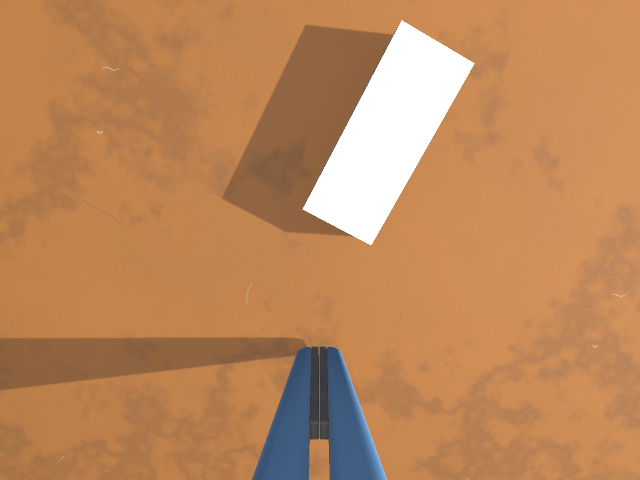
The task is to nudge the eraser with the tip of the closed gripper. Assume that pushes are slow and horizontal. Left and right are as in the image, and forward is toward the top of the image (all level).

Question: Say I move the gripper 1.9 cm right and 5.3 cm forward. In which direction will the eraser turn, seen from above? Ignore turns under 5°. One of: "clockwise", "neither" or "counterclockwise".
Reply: counterclockwise
